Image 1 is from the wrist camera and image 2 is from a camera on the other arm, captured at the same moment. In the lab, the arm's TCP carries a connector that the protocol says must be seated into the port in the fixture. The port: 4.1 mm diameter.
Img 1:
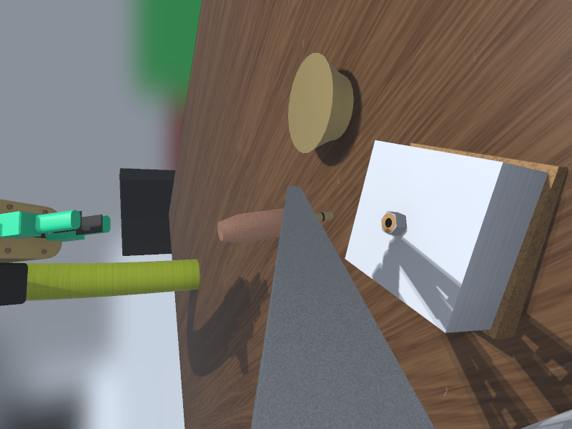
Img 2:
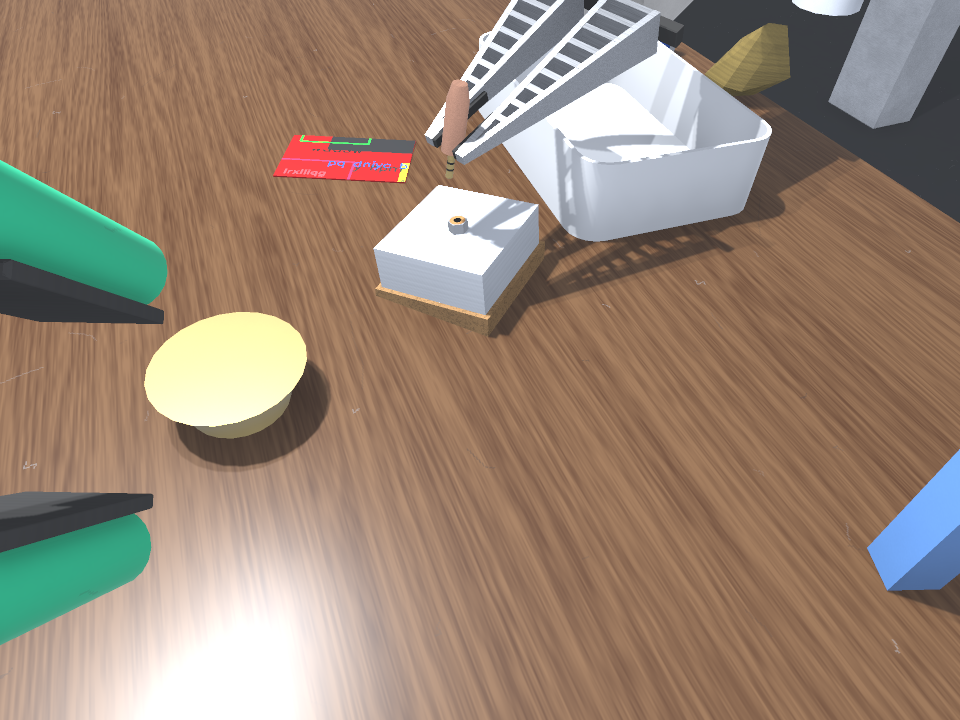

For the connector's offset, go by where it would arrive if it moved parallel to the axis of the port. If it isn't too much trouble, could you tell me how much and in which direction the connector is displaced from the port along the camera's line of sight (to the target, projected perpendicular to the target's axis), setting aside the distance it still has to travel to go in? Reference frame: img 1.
3.8 mm away from the camera
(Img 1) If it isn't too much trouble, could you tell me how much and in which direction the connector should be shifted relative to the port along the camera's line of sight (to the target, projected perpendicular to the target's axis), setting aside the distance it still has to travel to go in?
3.8 mm toward the camera
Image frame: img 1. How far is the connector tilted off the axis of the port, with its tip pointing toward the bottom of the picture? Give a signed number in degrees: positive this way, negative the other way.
-12
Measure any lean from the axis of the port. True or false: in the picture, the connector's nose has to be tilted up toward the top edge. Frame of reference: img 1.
False
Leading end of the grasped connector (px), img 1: x=331, y=215
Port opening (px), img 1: x=388, y=222
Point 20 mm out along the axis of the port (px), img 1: x=348, y=218
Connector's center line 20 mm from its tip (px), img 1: x=286, y=222
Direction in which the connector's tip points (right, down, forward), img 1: [0.90, -0.12, 0.43]
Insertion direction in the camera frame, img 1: [0.90, 0.09, 0.43]
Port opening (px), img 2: x=457, y=220
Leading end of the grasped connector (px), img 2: x=449, y=177
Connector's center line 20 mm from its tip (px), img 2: x=453, y=138
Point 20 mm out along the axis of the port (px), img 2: x=453, y=184
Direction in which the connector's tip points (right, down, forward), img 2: [-0.14, 0.69, 0.71]
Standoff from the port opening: 25.6 mm
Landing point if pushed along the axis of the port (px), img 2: x=454, y=224
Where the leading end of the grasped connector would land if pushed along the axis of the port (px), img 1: x=382, y=220
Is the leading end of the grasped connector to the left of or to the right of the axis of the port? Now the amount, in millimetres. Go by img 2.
1.8 mm left
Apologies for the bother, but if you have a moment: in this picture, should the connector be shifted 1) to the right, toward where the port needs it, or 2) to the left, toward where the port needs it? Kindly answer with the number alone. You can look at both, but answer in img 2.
1
